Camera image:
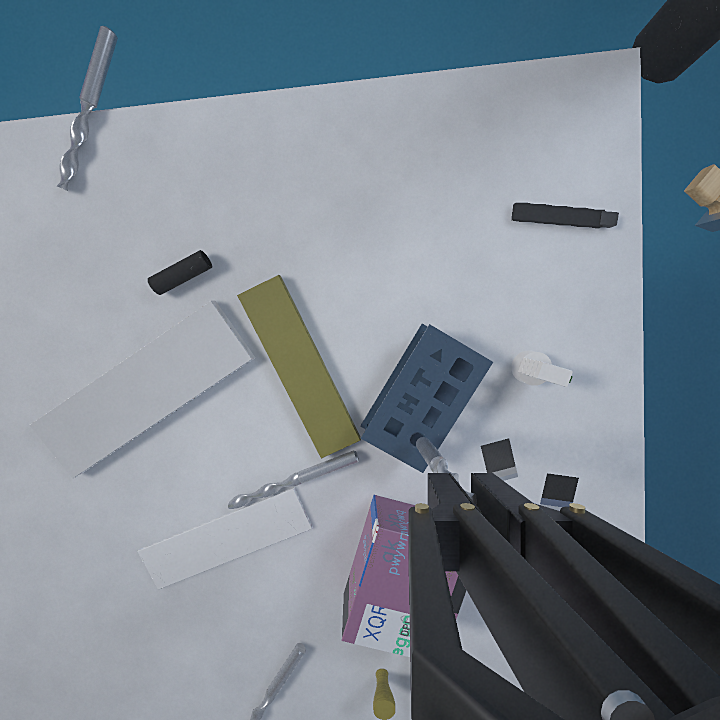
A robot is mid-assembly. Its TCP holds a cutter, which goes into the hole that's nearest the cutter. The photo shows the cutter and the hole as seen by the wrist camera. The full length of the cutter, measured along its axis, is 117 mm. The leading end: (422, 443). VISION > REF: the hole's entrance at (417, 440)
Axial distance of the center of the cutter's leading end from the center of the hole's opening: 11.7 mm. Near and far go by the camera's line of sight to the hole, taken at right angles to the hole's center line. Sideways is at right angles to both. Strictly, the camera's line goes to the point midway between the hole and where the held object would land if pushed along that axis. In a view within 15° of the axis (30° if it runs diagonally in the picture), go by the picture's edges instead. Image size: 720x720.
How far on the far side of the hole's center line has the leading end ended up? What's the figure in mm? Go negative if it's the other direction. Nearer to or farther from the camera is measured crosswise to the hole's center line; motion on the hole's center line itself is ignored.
-0.6

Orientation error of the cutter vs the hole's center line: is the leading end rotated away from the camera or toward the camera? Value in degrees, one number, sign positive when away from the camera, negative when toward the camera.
7

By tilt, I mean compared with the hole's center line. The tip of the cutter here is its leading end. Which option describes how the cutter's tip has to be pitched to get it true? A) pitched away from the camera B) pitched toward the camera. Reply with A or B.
B

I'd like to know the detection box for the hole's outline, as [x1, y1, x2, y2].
[410, 433, 424, 447]

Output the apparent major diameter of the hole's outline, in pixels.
14 px

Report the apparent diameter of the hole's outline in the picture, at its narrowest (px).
13 px

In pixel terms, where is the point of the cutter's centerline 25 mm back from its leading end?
(429, 453)

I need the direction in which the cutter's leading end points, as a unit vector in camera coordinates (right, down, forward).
[0.00, 0.00, 1.00]

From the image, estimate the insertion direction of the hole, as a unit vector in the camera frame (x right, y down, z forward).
[-0.01, -0.13, 0.99]

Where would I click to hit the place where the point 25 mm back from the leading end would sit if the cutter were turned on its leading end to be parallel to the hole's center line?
(430, 457)

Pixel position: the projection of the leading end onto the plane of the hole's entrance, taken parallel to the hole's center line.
(419, 438)

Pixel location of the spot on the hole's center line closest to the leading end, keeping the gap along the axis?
(420, 446)

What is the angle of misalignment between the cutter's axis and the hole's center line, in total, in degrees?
7°
